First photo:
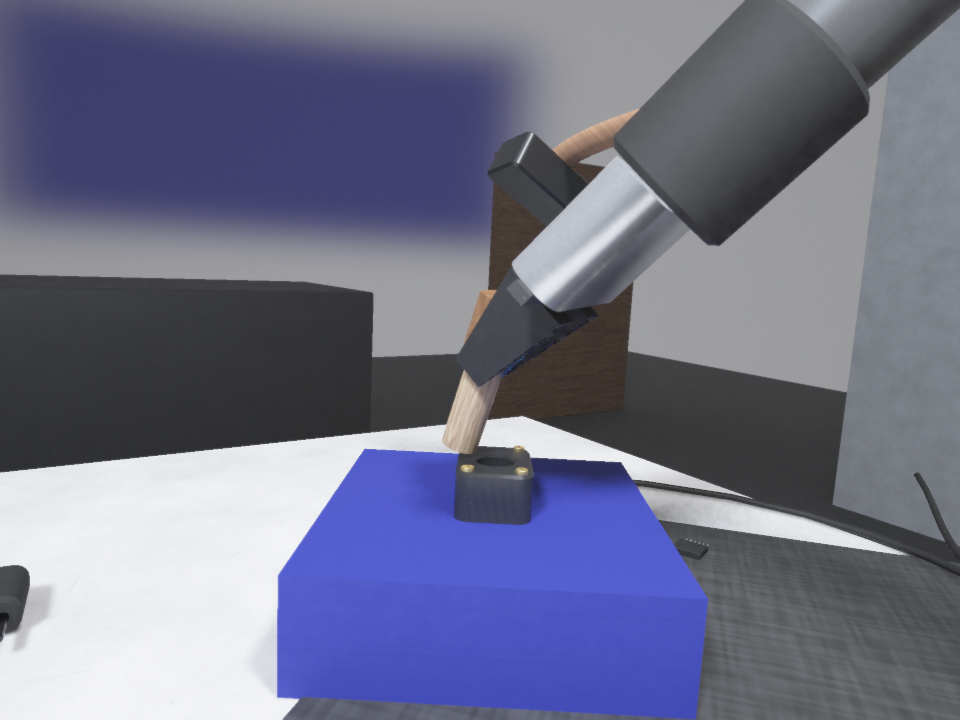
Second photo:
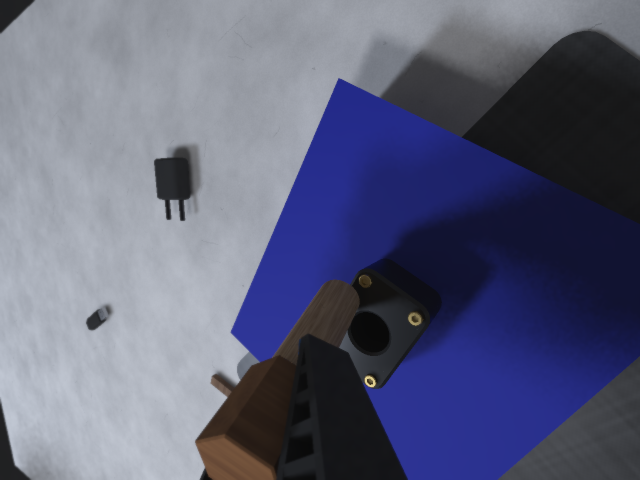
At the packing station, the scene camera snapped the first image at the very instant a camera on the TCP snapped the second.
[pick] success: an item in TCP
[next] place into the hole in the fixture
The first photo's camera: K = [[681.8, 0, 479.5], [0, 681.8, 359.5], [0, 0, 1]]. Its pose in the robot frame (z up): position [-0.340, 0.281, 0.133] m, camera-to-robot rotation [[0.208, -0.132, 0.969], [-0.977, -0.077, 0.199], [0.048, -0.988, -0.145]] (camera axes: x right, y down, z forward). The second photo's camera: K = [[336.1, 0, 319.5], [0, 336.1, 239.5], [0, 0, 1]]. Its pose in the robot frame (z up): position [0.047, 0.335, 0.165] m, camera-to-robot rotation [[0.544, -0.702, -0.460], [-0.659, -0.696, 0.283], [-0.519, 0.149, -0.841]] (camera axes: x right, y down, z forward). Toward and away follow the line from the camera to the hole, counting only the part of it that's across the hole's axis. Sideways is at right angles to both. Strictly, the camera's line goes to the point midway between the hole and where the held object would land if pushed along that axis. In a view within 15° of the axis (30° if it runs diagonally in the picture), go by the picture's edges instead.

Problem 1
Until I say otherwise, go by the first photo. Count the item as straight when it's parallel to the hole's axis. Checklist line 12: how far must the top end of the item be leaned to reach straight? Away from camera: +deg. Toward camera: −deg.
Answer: 9.2°
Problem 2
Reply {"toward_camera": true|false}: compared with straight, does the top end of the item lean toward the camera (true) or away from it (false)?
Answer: {"toward_camera": true}
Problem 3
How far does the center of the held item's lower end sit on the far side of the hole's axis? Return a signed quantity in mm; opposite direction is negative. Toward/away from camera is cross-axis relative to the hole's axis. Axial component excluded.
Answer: 7.7
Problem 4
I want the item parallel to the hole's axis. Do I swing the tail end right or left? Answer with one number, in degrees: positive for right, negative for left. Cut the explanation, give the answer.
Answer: -14.6
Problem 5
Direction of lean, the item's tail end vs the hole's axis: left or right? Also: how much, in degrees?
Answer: Right, 14.6 deg
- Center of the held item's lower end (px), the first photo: (459, 444)
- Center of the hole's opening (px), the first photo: (495, 460)
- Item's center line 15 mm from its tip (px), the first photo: (468, 416)
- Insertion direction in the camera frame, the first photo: [-0.05, 0.99, 0.15]
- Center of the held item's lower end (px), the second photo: (339, 297)
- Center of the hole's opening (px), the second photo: (368, 333)
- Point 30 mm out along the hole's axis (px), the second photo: (334, 366)
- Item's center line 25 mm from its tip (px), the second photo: (316, 336)
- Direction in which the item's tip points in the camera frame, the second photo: [0.37, -0.41, 0.84]
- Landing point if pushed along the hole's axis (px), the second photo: (344, 294)
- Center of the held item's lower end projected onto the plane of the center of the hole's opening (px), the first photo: (459, 453)
